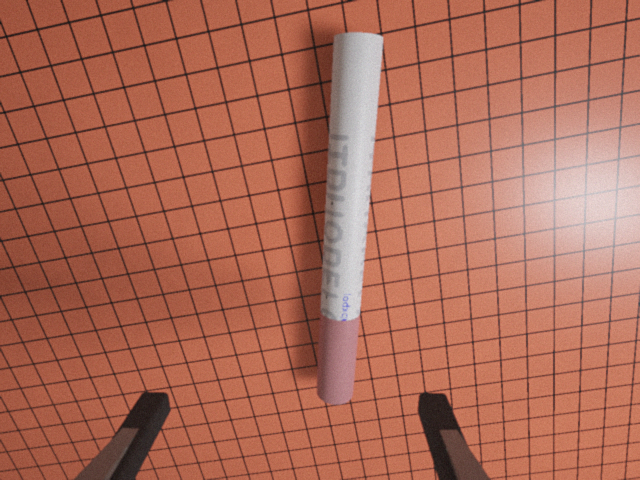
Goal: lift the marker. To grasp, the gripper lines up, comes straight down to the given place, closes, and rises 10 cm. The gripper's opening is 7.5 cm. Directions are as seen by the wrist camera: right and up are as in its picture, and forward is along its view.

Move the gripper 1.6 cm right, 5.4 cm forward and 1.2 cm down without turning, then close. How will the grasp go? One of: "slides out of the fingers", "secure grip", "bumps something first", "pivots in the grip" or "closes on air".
secure grip

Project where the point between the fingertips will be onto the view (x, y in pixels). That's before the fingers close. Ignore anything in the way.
(338, 377)

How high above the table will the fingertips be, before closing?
0.5 cm
